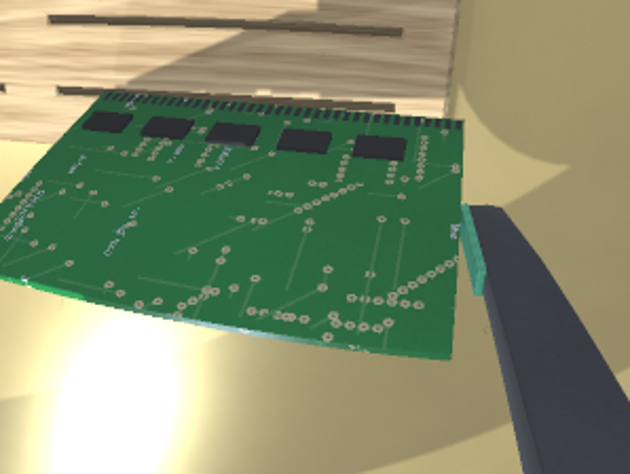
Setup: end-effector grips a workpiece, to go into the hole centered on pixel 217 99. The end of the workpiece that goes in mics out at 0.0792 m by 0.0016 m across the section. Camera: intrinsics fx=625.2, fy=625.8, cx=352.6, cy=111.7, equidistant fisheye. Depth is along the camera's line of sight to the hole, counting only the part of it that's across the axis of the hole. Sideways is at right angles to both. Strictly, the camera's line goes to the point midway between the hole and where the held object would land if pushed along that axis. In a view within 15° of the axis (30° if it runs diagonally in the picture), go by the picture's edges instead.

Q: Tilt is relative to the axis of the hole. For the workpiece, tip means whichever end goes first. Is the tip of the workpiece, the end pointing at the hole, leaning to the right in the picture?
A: Yes
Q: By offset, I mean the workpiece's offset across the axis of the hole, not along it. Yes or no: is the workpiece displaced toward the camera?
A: Yes
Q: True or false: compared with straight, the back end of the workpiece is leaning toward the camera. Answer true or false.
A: false
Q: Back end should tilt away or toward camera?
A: toward
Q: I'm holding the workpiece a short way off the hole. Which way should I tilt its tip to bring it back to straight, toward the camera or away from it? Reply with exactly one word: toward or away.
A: away
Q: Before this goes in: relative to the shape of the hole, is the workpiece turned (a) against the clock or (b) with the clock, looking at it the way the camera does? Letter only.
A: a
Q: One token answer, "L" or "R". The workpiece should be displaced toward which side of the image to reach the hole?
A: L
